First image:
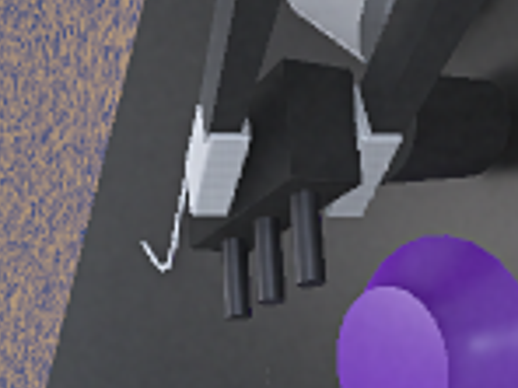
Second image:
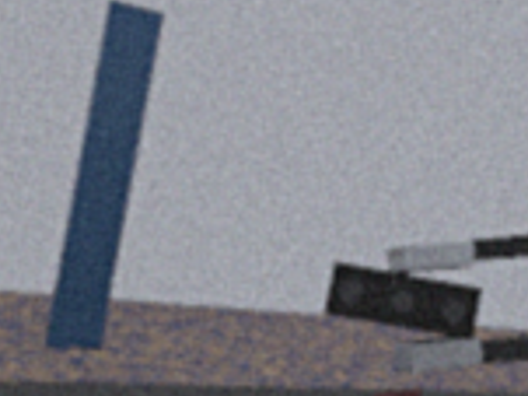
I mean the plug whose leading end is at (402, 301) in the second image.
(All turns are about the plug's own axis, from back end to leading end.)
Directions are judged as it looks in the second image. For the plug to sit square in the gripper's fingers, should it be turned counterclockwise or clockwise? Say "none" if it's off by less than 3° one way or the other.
Counterclockwise
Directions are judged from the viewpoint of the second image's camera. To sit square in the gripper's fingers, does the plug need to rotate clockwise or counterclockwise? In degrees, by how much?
15° counterclockwise
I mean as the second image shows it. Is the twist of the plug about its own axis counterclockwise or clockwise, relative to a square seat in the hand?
Clockwise
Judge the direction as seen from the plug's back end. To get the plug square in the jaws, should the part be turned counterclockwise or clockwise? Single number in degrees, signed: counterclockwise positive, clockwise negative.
-15
